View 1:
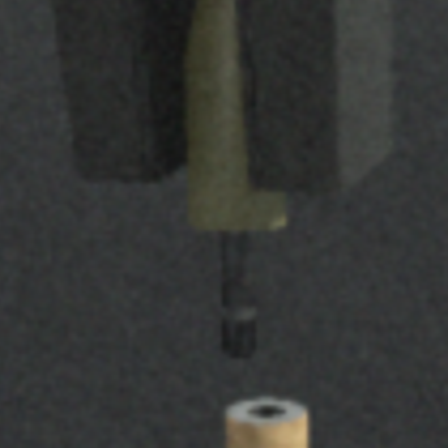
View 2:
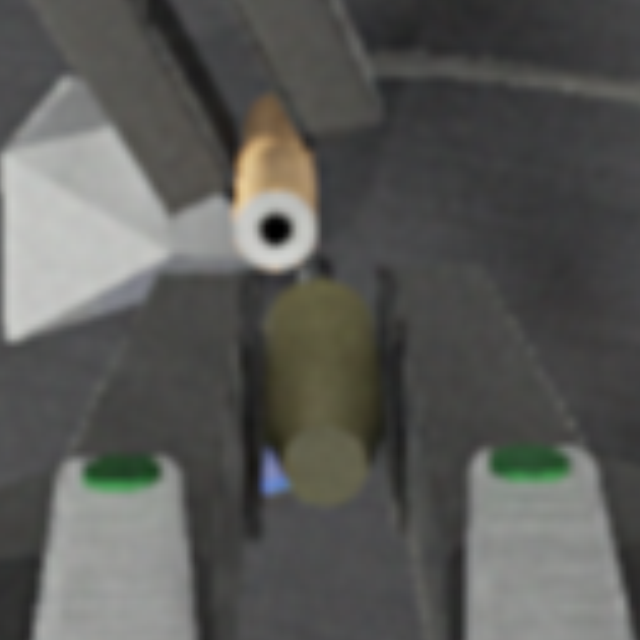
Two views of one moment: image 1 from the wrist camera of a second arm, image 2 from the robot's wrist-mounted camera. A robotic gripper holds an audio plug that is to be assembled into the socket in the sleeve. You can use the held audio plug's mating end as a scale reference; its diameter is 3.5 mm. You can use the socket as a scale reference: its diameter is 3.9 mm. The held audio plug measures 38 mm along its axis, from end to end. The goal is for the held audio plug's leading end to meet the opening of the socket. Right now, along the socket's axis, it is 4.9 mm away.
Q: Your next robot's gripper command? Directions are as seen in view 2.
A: Move the audio plug 4.2 mm left and 2.4 mm closer to the camera. Then guide it straight in.
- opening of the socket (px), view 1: [266, 411]
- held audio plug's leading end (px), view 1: [239, 355]
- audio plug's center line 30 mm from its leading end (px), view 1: [234, 64]
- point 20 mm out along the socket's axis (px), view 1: [264, 217]
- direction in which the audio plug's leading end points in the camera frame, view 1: [0.02, 0.98, 0.17]
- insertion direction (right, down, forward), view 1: [0.02, 0.99, 0.17]
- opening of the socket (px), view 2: [275, 229]
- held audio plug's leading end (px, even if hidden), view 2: [318, 271]
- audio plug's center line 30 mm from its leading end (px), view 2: [323, 417]
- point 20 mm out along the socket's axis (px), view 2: [273, 312]
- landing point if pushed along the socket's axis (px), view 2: [317, 252]
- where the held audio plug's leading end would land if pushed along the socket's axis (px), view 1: [240, 400]
